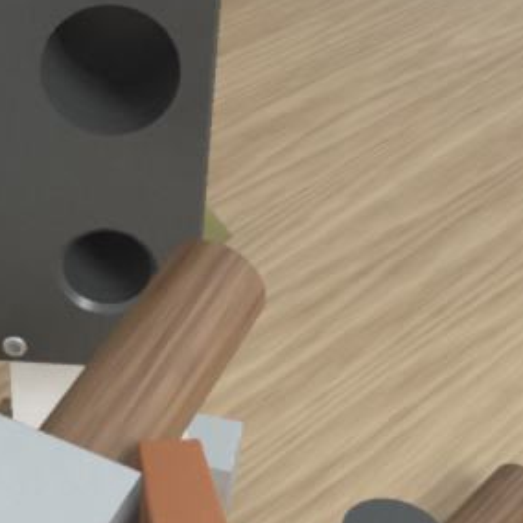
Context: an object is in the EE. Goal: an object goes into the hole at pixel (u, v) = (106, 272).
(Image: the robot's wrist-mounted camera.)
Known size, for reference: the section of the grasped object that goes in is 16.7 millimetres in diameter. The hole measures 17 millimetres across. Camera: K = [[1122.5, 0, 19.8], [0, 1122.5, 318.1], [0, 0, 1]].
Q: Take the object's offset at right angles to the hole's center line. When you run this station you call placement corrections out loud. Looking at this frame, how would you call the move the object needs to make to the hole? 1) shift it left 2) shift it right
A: 1
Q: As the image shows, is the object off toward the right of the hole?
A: Yes
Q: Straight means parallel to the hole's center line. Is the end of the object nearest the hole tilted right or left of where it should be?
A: right
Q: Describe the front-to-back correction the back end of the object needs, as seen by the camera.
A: Leaning toward the camera
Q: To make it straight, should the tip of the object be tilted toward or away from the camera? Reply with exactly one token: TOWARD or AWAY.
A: AWAY
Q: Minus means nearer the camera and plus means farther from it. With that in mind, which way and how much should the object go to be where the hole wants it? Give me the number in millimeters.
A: +20.5 mm
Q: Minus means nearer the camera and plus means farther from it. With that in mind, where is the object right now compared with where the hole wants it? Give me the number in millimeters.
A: -20.5 mm
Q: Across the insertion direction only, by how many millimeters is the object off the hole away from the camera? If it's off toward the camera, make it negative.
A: -20.5 mm
